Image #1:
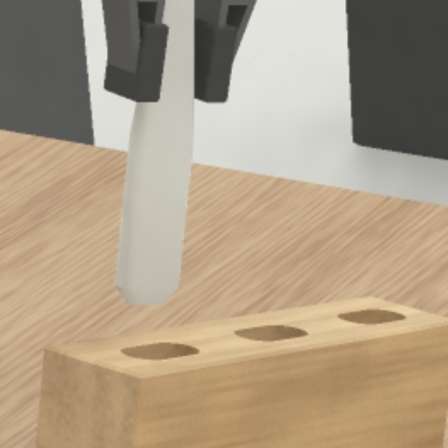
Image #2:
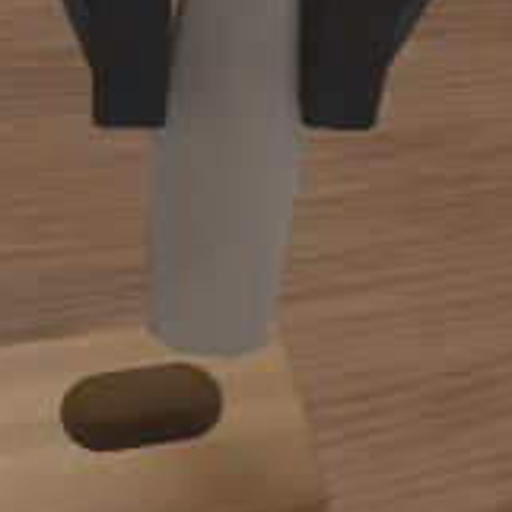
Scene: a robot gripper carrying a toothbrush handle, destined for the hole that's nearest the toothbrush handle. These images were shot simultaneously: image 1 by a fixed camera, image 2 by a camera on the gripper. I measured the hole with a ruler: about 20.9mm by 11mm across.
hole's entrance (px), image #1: [160, 351]
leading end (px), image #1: [145, 303]
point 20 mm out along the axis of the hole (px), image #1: [169, 263]
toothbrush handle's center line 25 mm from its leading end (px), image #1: [156, 191]
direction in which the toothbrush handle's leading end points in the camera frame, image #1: [-0.16, 0.95, 0.26]
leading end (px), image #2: [205, 344]
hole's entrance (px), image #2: [142, 406]
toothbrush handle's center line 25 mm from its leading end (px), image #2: [217, 220]
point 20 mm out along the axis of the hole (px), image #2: [146, 319]
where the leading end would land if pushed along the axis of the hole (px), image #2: [199, 393]
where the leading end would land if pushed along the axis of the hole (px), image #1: [139, 355]

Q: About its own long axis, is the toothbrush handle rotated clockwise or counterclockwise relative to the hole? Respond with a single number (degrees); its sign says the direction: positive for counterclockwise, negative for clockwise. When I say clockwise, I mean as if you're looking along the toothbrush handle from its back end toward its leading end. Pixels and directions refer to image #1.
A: -18

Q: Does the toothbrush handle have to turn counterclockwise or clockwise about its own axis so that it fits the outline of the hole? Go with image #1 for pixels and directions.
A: counterclockwise

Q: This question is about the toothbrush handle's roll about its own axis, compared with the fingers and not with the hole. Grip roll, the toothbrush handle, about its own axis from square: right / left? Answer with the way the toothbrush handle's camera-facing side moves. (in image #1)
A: left

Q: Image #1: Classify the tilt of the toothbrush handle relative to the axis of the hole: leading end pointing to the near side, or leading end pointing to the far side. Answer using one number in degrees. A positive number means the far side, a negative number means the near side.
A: -1

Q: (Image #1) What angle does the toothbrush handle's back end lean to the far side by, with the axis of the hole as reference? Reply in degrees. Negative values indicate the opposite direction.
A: 1

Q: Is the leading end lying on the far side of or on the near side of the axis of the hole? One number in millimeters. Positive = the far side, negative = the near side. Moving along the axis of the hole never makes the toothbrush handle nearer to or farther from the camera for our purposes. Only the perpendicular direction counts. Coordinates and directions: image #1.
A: -6

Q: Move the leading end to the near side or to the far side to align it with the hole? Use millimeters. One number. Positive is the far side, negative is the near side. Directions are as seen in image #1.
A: 6
